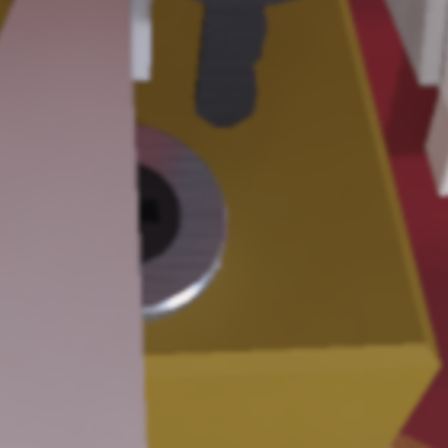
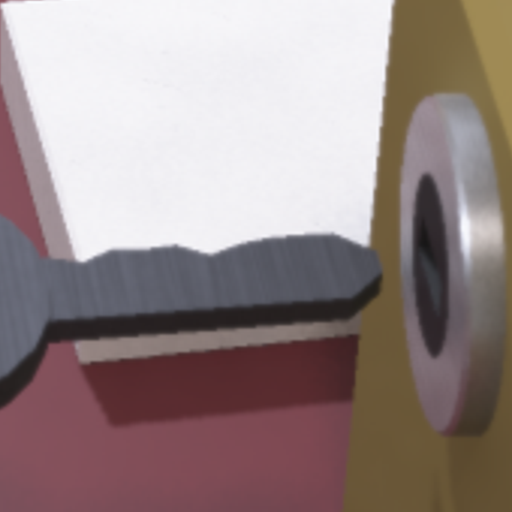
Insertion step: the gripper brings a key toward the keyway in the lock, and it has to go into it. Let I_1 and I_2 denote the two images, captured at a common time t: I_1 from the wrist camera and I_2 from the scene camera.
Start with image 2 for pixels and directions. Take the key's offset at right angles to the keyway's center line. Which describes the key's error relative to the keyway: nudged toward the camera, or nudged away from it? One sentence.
It's nudged away from the camera.
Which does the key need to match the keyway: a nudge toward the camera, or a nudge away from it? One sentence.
It needs a nudge toward the camera.
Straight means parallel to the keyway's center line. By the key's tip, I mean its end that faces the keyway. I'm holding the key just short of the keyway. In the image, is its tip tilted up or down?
Up
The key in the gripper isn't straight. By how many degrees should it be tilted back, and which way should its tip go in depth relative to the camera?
3.3°, tip toward the camera
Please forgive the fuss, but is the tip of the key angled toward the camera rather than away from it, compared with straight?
No
